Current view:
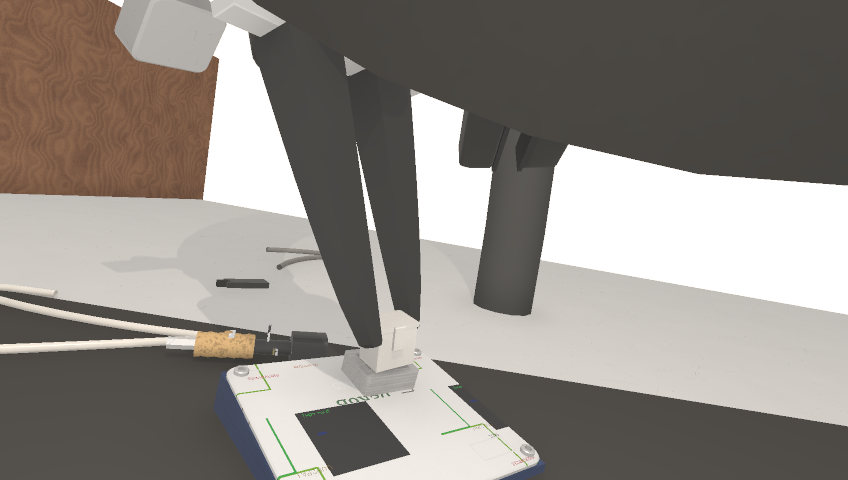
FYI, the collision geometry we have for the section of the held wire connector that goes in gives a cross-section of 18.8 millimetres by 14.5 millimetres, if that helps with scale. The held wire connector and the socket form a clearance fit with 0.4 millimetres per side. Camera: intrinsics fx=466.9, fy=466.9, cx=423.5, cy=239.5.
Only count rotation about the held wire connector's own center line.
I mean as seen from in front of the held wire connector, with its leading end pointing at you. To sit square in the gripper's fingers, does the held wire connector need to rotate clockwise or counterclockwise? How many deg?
23 degrees clockwise
